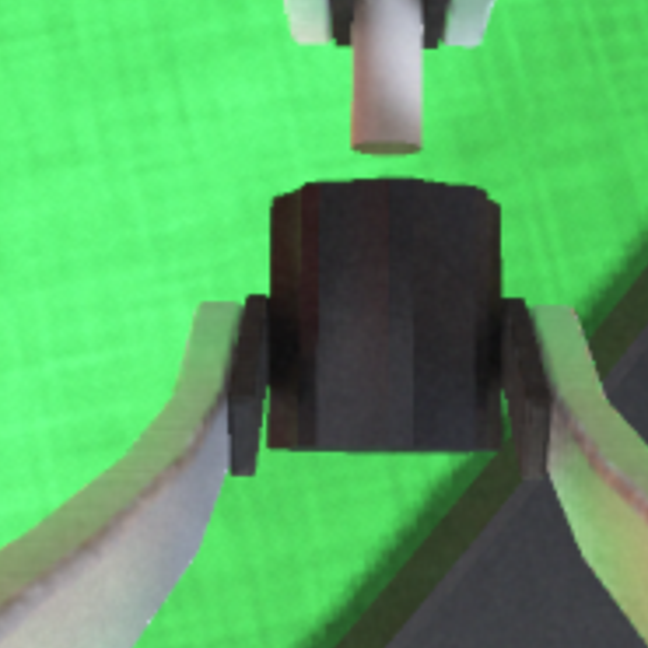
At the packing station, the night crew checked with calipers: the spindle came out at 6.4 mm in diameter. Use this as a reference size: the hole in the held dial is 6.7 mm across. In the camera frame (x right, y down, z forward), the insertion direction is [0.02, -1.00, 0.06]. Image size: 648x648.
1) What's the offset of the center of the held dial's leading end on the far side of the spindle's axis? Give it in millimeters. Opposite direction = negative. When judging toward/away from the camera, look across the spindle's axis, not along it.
-6
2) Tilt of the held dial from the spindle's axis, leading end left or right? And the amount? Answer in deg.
left, 1 degree
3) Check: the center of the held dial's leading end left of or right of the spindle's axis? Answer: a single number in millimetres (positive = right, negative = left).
0
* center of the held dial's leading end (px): (386,201)
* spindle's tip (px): (386,148)
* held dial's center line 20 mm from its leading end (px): (384,440)
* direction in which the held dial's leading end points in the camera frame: [0.01, -1.00, 0.10]
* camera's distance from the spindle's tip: 12.6 cm
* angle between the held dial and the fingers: 59 degrees
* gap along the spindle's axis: 6 mm
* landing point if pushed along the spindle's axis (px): (387,133)
